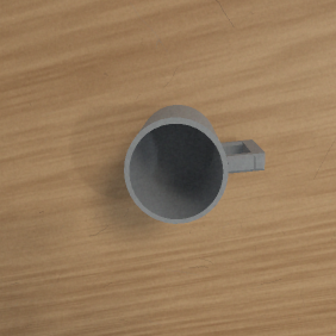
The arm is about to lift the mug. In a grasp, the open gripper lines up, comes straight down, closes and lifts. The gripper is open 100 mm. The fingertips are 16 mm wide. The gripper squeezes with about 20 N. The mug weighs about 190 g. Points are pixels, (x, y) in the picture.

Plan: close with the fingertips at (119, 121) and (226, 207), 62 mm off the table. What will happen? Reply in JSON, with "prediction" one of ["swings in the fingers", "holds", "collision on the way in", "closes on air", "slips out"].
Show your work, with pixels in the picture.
Way in: clear.
The fingers overlap it by 23 mm from their tips.
Width at the pads: 71 mm
Once gripped, the pads press on it head-on.
Weight: about 190 g
Center of mass: (185, 158), 8 mm horizontally from the middle of where it's gripped
The pads can hold that.
Answer: {"prediction": "holds"}
